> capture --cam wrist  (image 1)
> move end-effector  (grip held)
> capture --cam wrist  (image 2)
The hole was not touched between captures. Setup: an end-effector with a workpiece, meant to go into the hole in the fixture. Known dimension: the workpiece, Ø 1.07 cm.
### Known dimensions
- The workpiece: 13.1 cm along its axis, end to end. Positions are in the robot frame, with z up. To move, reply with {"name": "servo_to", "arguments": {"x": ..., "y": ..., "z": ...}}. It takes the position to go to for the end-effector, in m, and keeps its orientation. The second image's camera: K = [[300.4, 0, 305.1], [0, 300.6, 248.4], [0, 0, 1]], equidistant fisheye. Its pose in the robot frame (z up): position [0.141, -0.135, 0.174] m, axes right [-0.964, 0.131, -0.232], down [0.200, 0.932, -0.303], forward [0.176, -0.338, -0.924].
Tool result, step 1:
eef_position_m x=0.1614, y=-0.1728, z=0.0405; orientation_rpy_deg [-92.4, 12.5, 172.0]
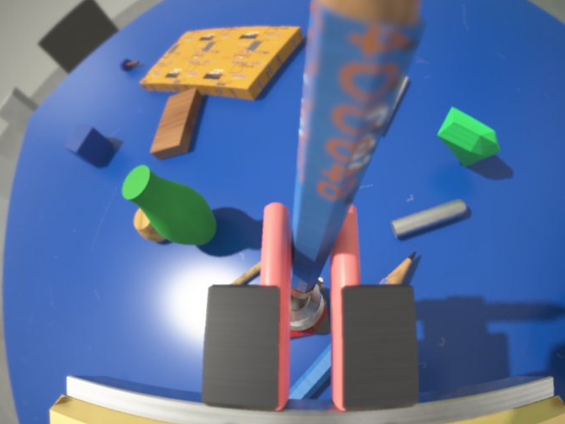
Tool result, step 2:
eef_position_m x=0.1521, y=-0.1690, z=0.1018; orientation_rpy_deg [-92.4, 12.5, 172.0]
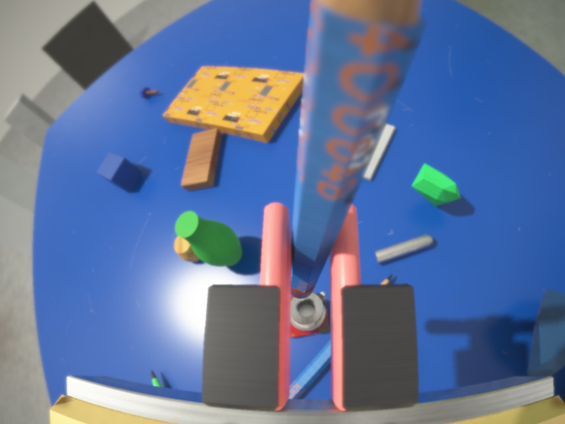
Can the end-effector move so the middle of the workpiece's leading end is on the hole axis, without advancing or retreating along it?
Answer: {"name": "servo_to", "arguments": {"x": 0.1506, "y": -0.1702, "z": 0.1015}}
